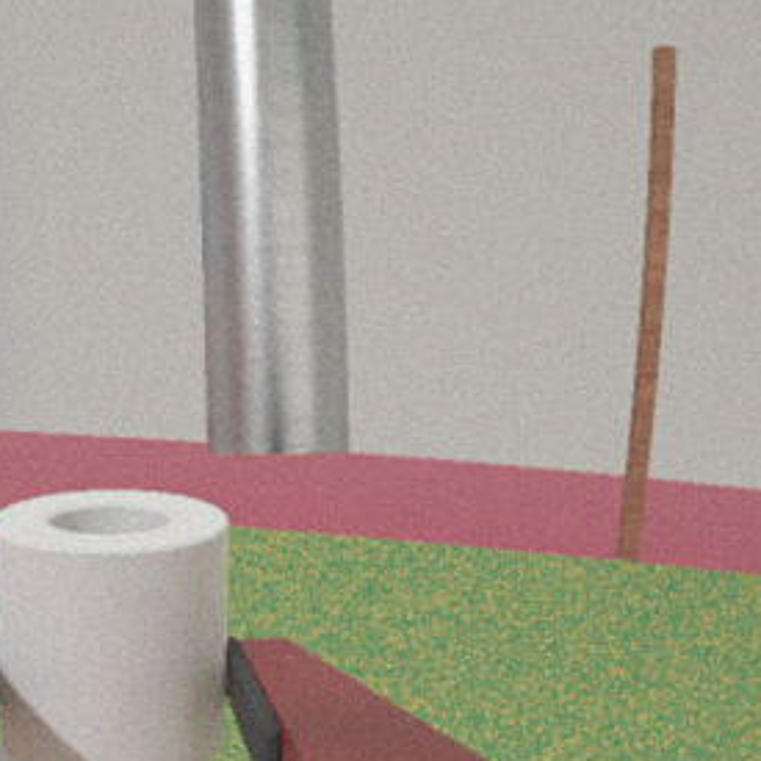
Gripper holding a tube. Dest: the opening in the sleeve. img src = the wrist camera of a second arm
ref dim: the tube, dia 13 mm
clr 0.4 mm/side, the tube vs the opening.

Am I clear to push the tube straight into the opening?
Not yet. Swing the tube's rear end 12 deg towards the camera, pivoting on its tip. Move the tube 17 mm left and 25 mm away from the camera. Then guide it straight in.

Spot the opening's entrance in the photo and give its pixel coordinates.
[109, 517]

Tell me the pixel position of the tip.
[278, 453]

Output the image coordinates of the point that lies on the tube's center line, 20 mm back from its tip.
[272, 236]

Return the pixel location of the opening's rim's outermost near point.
[105, 533]

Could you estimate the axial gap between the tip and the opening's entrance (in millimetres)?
13 mm

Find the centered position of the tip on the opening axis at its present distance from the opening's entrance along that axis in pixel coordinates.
[108, 407]

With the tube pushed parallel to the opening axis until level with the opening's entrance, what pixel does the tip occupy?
[275, 585]
